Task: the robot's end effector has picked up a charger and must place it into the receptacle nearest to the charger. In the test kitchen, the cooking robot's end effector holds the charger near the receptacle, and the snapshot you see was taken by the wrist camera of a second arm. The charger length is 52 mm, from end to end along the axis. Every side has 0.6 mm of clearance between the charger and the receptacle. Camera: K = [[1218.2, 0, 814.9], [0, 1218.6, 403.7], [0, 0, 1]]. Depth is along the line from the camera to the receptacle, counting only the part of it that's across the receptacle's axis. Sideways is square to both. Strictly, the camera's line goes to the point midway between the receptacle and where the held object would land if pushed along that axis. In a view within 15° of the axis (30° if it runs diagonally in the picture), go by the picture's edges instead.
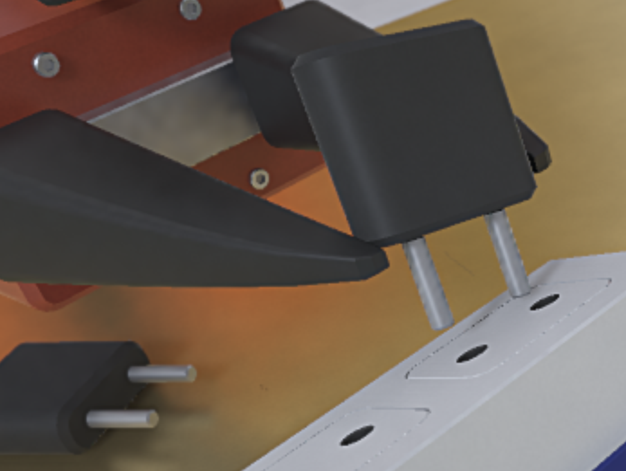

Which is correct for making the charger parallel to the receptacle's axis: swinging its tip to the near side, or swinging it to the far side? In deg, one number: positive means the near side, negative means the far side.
-6

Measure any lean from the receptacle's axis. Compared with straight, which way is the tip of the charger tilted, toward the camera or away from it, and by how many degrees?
Toward the camera, 6°

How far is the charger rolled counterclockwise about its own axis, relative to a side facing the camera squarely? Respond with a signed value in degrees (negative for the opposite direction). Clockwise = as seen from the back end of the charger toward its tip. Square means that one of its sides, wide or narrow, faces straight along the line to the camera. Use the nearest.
34

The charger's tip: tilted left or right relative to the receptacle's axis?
Left

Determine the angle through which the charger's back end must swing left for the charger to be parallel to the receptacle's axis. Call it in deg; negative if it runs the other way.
9

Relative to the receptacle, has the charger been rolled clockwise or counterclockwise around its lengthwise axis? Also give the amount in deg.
Counterclockwise, 2 degrees

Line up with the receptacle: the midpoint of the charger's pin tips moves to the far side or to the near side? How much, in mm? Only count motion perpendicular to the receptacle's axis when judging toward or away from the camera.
Near side, 8.4 mm

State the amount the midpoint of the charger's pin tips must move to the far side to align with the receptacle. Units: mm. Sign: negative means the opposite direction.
-8.4

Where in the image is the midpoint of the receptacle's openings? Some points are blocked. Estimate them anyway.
x=509, y=327

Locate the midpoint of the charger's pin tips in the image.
x=484, y=311

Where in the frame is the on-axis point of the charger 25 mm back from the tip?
x=440, y=184

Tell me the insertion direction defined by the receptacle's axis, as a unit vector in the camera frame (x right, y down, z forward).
[0.36, 0.84, 0.41]

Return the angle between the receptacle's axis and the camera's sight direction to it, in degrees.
75 degrees

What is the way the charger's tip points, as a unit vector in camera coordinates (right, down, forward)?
[0.25, 0.93, 0.28]

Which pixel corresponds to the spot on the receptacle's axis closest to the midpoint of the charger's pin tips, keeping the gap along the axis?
x=502, y=314

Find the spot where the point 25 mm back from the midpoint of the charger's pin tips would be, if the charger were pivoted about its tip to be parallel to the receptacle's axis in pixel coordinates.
x=420, y=193

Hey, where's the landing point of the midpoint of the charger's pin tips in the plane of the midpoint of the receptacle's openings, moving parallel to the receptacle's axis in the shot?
x=491, y=323

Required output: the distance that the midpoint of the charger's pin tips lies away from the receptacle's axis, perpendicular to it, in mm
8.8 mm
